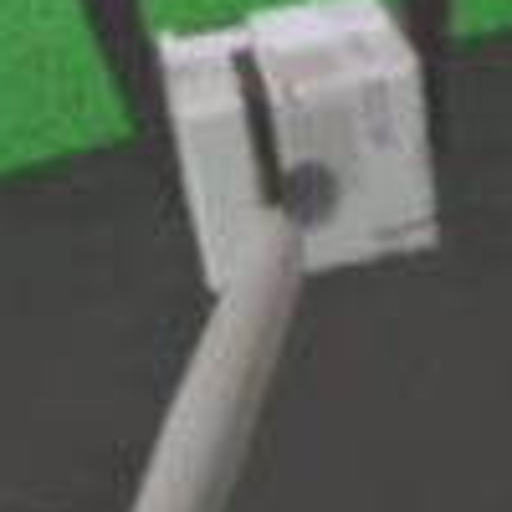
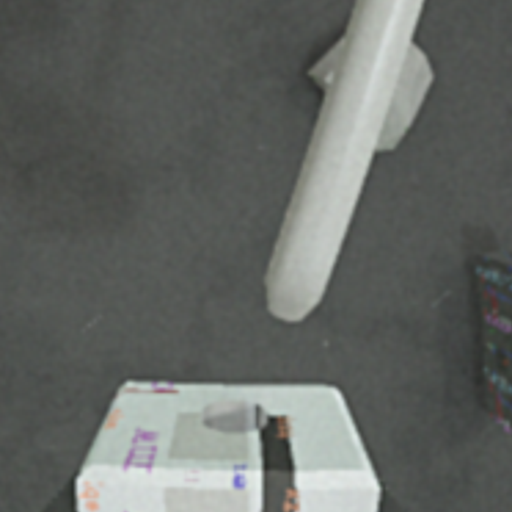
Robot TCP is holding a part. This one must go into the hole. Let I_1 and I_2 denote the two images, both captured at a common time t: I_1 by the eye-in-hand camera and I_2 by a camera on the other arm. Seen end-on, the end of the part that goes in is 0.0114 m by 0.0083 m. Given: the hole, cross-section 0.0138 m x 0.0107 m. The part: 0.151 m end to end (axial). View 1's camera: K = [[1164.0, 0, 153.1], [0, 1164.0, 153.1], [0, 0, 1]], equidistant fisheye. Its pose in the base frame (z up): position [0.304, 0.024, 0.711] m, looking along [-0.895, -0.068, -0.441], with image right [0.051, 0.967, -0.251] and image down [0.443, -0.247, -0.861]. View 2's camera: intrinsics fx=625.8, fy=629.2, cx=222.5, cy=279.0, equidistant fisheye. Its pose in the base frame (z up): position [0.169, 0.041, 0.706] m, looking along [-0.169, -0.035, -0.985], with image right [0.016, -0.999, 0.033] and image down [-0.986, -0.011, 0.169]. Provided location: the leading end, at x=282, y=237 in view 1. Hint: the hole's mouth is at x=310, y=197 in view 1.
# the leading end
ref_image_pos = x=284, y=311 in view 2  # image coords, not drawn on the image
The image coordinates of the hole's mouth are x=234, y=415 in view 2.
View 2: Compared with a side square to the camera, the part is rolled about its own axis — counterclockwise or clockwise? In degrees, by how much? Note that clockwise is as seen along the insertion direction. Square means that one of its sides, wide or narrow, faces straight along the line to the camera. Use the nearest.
counterclockwise, 8°
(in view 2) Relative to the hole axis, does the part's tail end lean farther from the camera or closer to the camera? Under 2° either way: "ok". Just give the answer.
closer
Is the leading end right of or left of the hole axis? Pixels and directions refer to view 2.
right
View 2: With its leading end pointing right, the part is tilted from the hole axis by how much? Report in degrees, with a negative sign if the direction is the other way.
-16
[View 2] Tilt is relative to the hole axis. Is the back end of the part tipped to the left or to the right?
right
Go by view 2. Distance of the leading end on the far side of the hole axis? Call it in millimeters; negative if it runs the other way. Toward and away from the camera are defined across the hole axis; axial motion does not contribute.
-4.1
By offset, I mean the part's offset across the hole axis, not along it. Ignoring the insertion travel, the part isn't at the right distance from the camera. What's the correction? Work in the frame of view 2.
Move it farther from the camera.
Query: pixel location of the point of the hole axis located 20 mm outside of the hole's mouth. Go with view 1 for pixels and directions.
x=331, y=255
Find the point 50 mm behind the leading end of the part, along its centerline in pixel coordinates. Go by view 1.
x=216, y=412
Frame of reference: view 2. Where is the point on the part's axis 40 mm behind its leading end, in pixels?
x=373, y=50
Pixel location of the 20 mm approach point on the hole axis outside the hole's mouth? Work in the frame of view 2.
x=237, y=296
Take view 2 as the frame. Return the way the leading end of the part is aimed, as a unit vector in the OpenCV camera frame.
[-0.29, 0.91, 0.31]
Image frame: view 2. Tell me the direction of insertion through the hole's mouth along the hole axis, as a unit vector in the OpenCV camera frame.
[-0.02, 0.98, 0.19]
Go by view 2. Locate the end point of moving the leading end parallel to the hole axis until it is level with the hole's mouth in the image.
x=278, y=427
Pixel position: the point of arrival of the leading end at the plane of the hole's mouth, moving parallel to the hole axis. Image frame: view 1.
x=266, y=183
